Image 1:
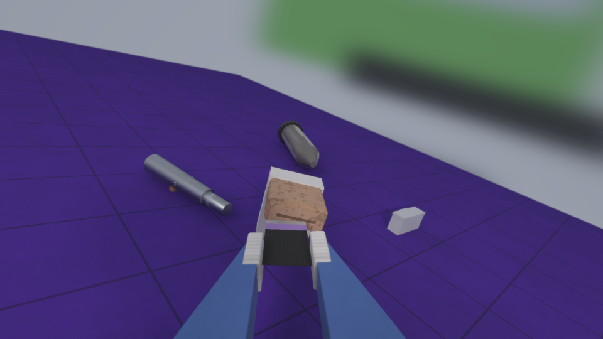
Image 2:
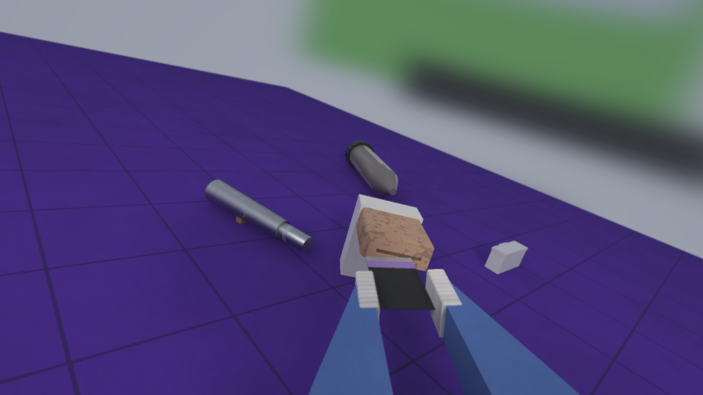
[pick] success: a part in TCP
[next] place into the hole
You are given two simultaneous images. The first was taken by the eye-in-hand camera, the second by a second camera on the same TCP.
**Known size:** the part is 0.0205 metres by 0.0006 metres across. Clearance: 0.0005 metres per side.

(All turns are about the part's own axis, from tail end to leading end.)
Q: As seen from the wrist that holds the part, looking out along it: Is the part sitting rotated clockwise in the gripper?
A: yes
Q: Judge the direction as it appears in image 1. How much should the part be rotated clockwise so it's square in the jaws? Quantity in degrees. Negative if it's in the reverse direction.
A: -4
